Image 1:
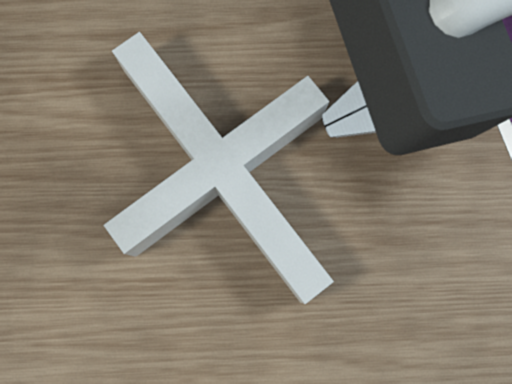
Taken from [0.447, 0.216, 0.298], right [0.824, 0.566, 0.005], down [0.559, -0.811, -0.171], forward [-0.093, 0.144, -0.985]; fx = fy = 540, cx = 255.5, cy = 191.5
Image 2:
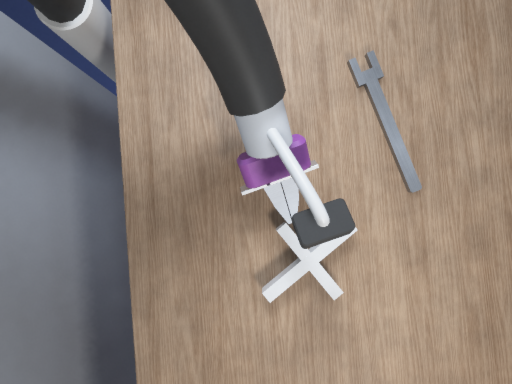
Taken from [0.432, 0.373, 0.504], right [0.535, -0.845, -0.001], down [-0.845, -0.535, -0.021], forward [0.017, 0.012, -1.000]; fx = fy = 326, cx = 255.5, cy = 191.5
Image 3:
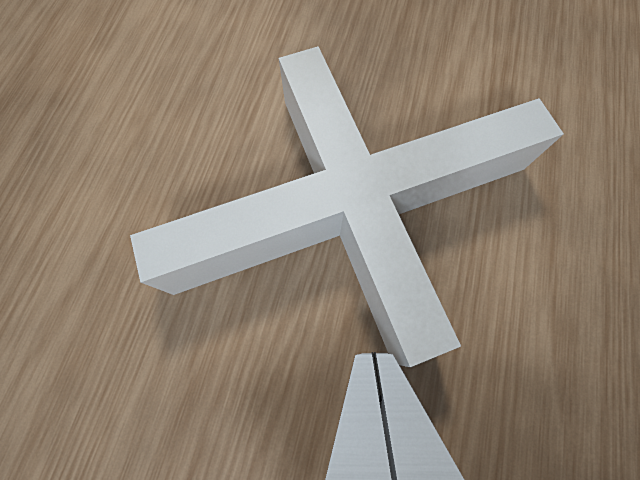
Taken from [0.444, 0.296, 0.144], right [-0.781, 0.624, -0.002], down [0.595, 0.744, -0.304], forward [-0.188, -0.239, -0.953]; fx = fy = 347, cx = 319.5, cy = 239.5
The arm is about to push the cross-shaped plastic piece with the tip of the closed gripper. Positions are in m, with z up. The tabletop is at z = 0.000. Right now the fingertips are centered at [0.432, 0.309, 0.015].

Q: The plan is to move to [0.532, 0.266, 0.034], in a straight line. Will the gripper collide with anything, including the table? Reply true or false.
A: false
